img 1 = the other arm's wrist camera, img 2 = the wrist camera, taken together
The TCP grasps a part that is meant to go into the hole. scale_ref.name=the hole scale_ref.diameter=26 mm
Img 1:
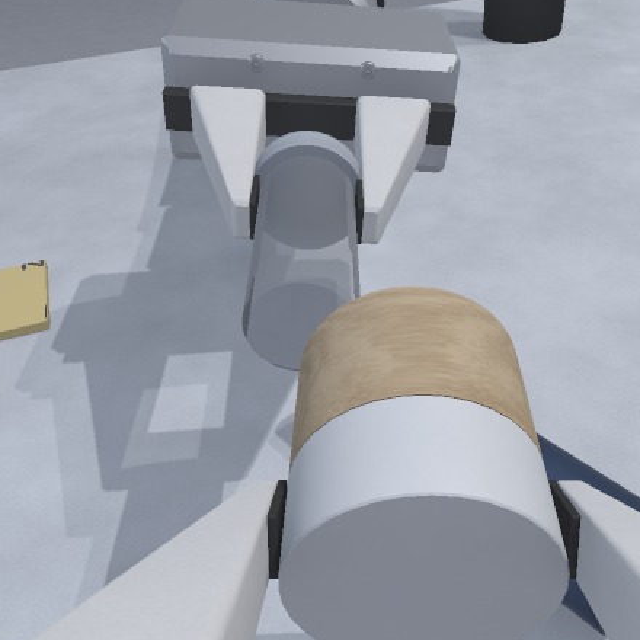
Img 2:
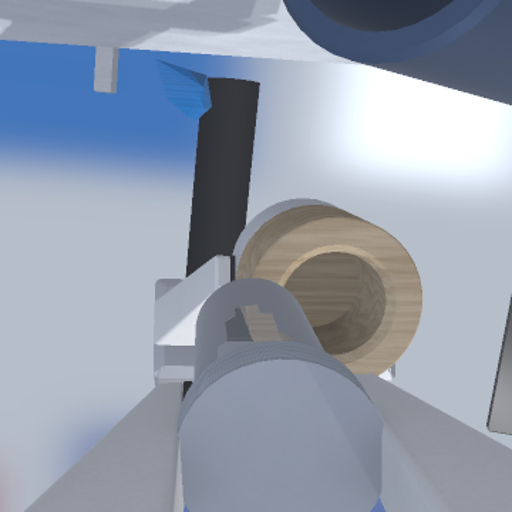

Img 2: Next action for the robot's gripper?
Swing the part's rear end 2 degrees to the right, pivoting on its tip. Move the part 22 mm to the right and 3 mm toward the top of the picture. Then guide it straight in.
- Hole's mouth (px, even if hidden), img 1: [408, 377]
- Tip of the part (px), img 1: [302, 328]
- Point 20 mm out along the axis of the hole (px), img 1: [403, 319]
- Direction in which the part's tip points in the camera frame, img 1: [0.03, 0.67, -0.74]
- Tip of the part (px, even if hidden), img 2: [250, 330]
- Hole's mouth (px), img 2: [334, 306]
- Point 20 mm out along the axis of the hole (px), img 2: [354, 327]
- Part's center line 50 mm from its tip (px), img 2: [271, 417]
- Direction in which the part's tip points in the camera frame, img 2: [0.00, -0.25, 0.97]
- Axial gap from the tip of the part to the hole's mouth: 12 mm
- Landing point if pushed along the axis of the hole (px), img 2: [245, 317]
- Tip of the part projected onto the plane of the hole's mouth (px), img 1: [298, 365]
